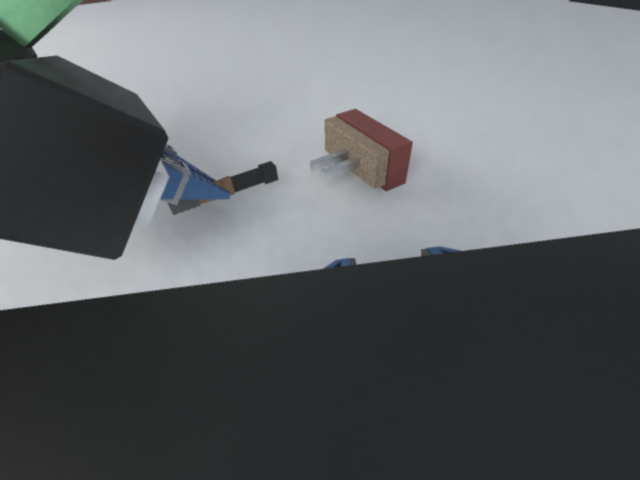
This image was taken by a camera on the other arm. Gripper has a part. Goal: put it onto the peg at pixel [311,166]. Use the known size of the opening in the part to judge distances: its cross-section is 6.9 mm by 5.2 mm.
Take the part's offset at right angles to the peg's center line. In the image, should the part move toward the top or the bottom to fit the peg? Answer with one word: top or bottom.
bottom
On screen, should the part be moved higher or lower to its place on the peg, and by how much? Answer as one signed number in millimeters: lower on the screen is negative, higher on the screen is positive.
-5.5 mm
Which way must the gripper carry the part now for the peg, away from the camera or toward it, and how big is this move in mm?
Toward the camera, 5.4 mm.
